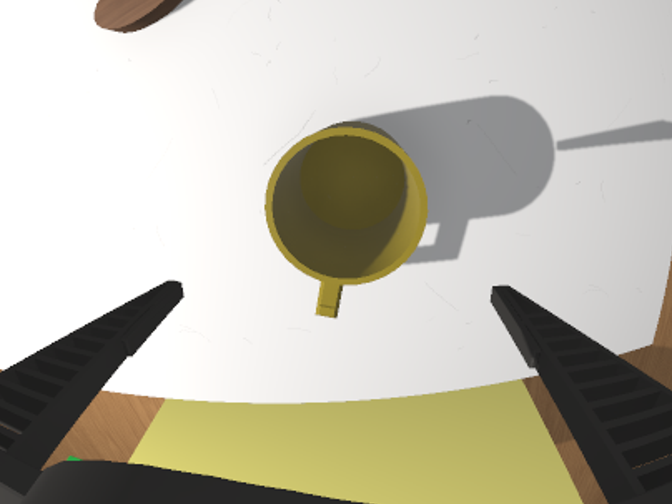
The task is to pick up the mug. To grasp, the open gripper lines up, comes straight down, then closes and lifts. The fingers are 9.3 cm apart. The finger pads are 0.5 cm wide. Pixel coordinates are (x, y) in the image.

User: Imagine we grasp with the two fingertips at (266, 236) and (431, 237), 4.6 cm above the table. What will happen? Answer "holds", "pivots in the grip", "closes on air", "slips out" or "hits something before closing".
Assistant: holds
